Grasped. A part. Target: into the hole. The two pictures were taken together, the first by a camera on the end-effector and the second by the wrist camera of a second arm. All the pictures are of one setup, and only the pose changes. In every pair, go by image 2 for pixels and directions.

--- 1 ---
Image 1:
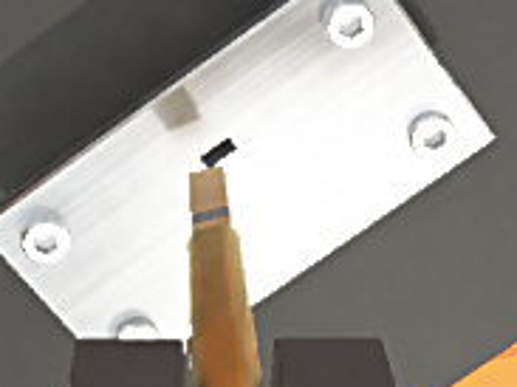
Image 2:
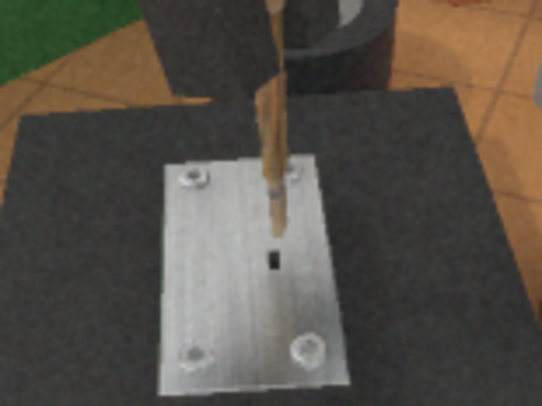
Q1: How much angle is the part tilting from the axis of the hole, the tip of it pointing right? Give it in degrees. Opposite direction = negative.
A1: 2
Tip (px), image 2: (279, 230)
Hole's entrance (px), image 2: (273, 259)
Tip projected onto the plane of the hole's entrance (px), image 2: (280, 252)

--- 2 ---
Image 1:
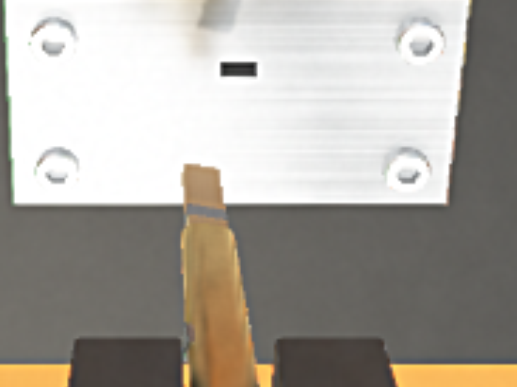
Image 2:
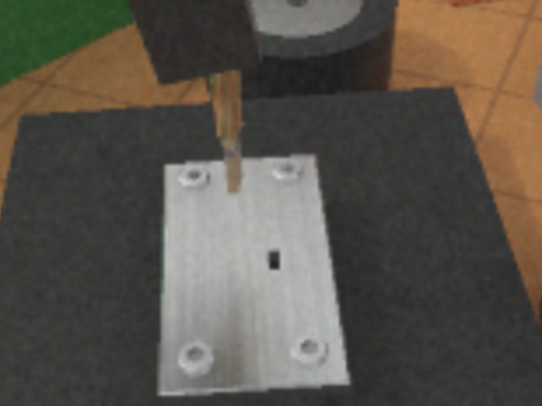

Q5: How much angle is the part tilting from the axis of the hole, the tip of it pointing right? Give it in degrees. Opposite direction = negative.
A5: 1
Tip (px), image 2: (235, 186)
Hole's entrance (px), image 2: (273, 259)
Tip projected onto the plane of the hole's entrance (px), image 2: (239, 240)

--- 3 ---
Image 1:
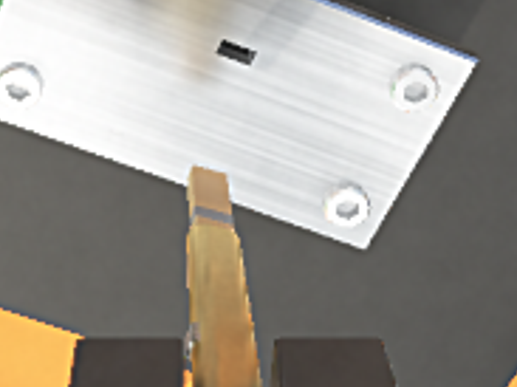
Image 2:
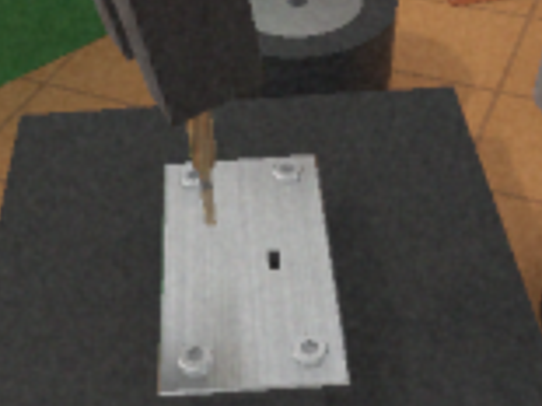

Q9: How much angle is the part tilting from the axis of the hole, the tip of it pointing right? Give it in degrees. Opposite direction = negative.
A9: 0
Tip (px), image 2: (209, 217)
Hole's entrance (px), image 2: (273, 259)
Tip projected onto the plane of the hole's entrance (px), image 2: (214, 264)
